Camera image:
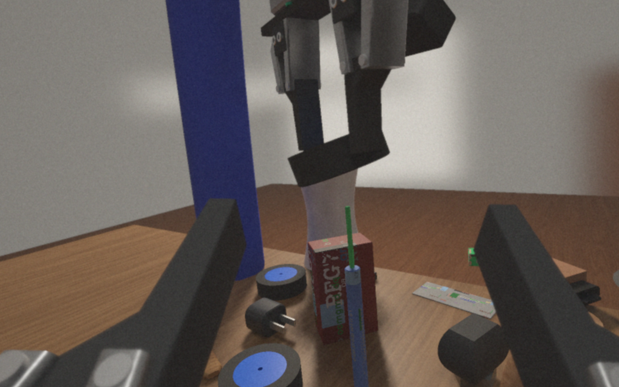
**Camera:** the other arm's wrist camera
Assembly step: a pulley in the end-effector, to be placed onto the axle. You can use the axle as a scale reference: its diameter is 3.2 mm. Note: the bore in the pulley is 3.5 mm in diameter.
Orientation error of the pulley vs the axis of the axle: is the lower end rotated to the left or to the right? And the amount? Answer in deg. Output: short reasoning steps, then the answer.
Lower end at (344, 170)
10 mm back along its center line: (338, 154)
If it were straight, that would be at (343, 153)
The difference has a component of 4.8 px to the left
At about 1.73 px/mm, that's 4.8 / 1.73 = 2.8 mm
Its tail end leans asin(2.8 / 10) = 16° that way, so its lower end points to the right
So: 16 deg right
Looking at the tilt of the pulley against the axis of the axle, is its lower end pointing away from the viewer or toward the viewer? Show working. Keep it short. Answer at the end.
If it were straight, the pulley would be seen about 82° from end-on
It's seen about 86° from end-on
Its tail end leans 86 - 82 = 4° away from the viewer, so its lower end points toward the viewer
So: Toward
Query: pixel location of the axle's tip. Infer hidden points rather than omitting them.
(347, 206)
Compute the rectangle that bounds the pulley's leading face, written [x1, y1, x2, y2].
[298, 153, 390, 188]
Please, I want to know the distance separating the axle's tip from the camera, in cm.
20.6 cm
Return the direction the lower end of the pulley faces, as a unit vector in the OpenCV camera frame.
[0.35, 0.93, 0.09]
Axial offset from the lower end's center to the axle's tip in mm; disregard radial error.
21.9 mm
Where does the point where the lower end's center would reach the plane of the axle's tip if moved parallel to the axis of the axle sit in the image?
(347, 206)
